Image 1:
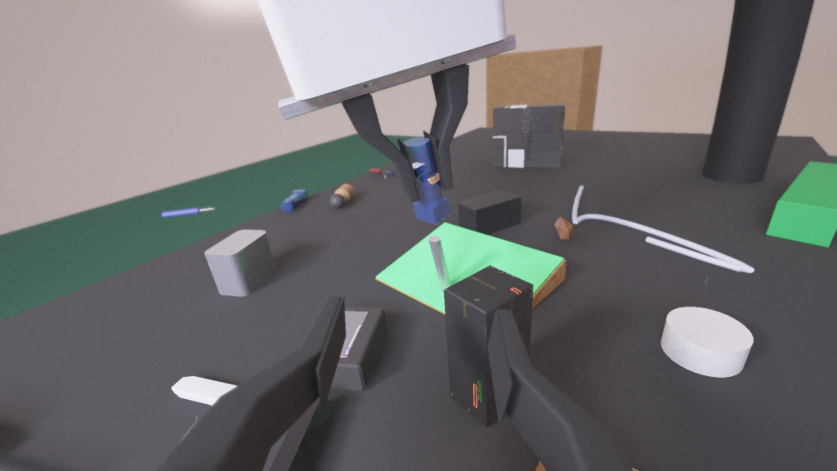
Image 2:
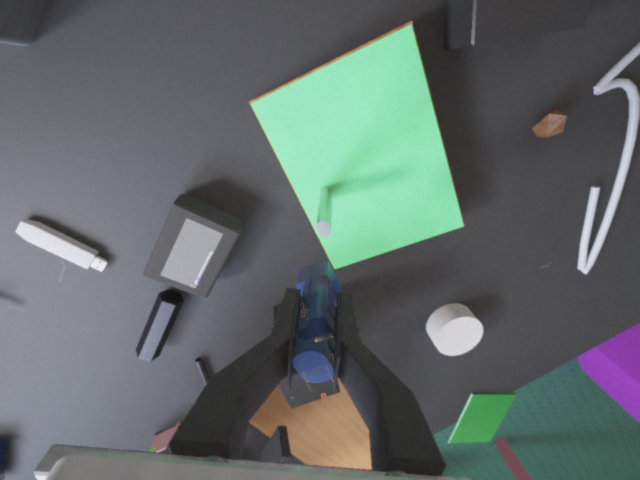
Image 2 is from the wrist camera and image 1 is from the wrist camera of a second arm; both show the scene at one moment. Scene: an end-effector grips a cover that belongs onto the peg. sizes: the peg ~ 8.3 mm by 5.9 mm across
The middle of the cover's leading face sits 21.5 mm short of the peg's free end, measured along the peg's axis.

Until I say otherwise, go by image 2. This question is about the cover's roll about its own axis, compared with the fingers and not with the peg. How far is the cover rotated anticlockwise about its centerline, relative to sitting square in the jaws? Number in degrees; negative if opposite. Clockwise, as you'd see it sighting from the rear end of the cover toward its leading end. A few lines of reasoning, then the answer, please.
Across its leading end, its midline runs from (305, 283) to (334, 273)
Square in the fingers, that would run from (304, 277) to (336, 279)
So it's rolled about 27° anticlockwise
So: +27
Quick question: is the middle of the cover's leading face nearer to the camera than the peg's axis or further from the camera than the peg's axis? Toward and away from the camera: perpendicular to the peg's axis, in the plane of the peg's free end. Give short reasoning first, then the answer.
Image 2: leading end at (320, 278), peg at (323, 229)
Image 1: leading end at (433, 216), peg at (434, 238)
Let g be the gap along the axis, d the offset away from image 2's camera, and s the offset to the right in image 2
s ≈ 0.0 mm
In image 2 it looks 20.1 mm out along the axis: 0.48 g + 0.88 d = 20.1
In image 1 it looks 12.1 mm out along the axis: 0.84 g - 0.53 d + 0.13 s = 12.1
Solving: g = 21.4 mm, d = 11.1 mm
So: Further
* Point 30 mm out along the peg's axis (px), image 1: (423, 195)
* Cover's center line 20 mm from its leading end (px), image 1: (426, 183)
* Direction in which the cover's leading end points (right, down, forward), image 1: [0.22, 0.80, 0.55]
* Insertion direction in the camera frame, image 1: [0.22, 0.80, 0.55]
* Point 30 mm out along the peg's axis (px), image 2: (320, 268)
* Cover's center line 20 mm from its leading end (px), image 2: (317, 313)
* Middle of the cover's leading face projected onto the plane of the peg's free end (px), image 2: (322, 250)
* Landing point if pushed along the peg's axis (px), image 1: (440, 247)
